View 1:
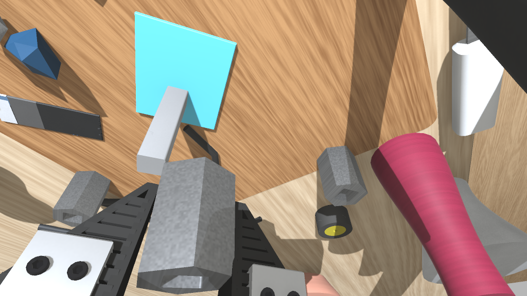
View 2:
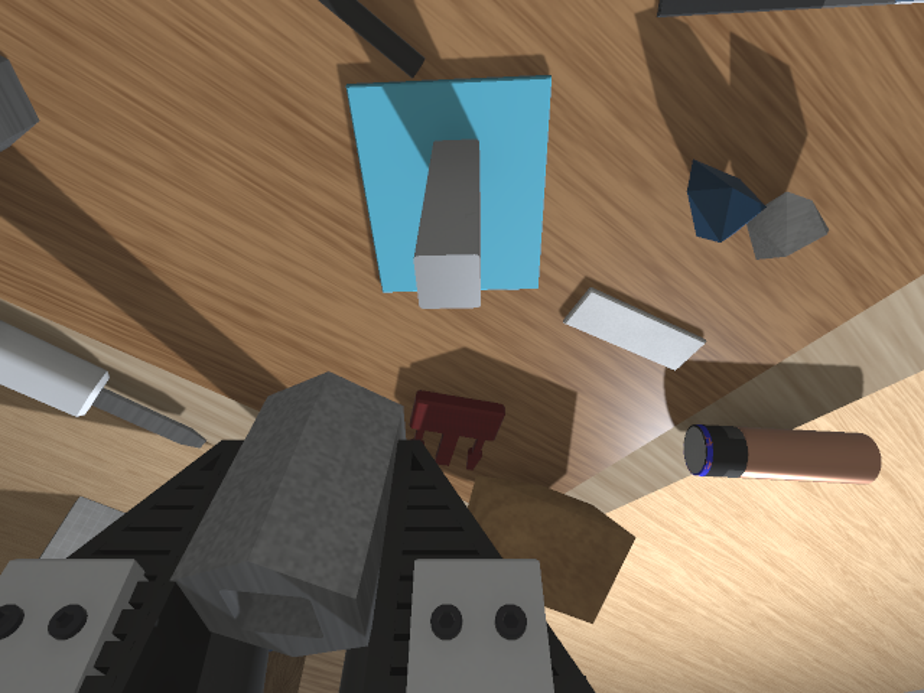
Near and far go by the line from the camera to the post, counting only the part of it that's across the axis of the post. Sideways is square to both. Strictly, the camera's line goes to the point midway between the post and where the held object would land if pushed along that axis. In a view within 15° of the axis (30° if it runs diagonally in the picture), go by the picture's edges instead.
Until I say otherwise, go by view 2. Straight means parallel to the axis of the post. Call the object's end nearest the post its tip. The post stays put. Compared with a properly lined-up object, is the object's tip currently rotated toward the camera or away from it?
The tip is rotated 2.0° away from the camera.
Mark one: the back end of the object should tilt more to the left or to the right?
right
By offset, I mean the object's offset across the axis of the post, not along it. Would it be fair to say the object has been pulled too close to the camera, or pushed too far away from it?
pushed
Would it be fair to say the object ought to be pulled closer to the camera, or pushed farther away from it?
pulled
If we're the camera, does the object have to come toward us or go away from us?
toward us
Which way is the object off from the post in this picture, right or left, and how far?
Left, 16.0 mm
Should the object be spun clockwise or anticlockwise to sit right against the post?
anticlockwise
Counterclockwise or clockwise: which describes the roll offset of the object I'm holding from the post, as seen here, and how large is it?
Clockwise, 2.8°.
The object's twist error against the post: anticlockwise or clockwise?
The twist error is clockwise.
